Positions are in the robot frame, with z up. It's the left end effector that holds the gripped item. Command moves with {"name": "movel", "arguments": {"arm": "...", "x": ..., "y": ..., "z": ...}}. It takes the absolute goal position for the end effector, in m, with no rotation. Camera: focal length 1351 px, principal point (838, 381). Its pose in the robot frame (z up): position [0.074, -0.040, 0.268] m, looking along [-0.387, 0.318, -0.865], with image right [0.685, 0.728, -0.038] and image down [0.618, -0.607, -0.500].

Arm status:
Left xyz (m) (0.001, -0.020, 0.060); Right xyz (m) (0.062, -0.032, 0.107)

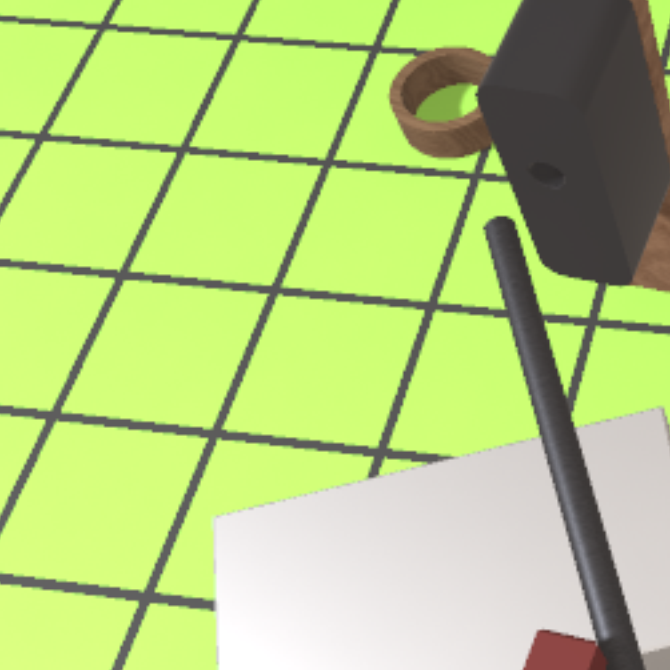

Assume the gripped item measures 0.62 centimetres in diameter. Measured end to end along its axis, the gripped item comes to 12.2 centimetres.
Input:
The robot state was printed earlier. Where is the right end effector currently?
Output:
(0.062, -0.032, 0.107)
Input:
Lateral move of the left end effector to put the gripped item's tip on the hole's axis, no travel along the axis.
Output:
{"name": "movel", "arguments": {"arm": "left", "x": 0.005, "y": -0.017, "z": 0.061}}
